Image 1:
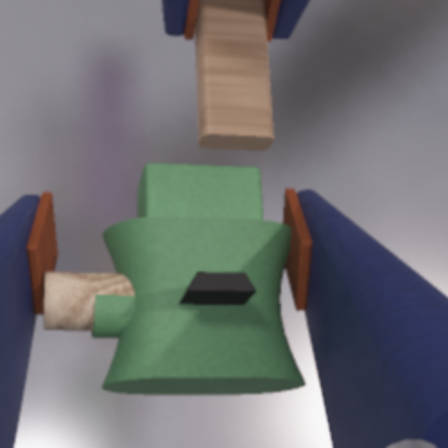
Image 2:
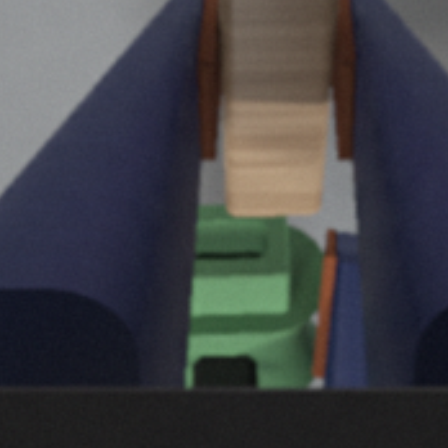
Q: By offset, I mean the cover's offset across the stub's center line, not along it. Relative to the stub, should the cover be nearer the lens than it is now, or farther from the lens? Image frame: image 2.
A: Farther
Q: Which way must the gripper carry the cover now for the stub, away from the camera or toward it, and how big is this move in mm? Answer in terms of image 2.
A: Away from the camera, 1.8 mm.
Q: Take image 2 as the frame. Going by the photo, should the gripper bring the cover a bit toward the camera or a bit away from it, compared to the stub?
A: A bit away from the camera, 1.8 mm.
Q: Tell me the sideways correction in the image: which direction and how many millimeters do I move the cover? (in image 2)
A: Right, 6.9 mm
